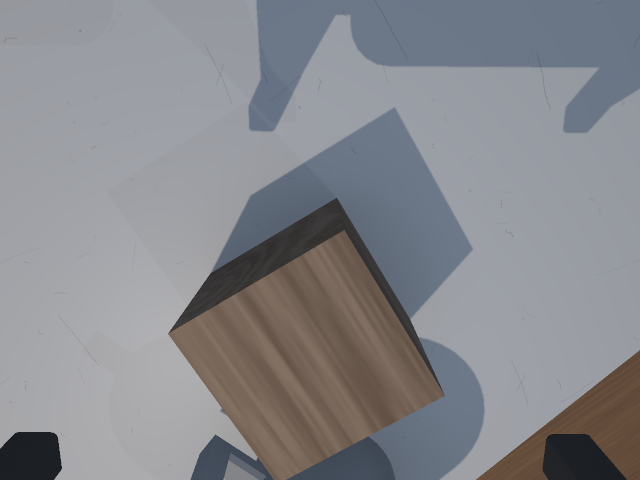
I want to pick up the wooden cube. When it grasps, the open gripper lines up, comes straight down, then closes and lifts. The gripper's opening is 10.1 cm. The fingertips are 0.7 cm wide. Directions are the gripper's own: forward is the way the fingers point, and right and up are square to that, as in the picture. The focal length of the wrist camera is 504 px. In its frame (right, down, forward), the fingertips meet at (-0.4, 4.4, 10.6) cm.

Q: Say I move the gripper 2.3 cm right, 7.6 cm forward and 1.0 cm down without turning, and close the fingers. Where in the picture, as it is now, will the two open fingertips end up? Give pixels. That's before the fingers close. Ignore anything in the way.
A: (232, 341) and (513, 342)

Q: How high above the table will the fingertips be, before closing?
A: 4.4 cm

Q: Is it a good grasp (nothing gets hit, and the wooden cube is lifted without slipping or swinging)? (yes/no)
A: no

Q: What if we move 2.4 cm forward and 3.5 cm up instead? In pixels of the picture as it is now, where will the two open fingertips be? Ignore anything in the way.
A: (94, 257) and (515, 259)

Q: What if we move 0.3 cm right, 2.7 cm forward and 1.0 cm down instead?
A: (127, 419) and (505, 421)
